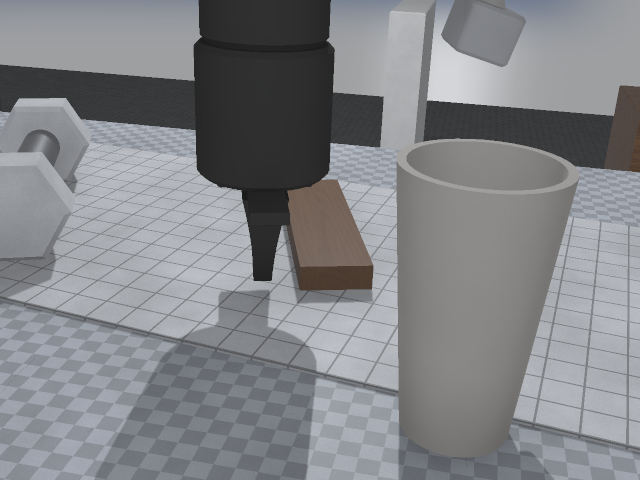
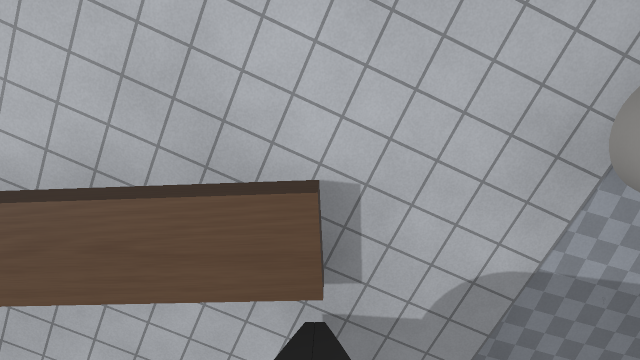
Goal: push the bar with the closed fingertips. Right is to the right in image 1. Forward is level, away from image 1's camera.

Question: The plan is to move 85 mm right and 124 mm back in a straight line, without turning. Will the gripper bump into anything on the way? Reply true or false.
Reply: true
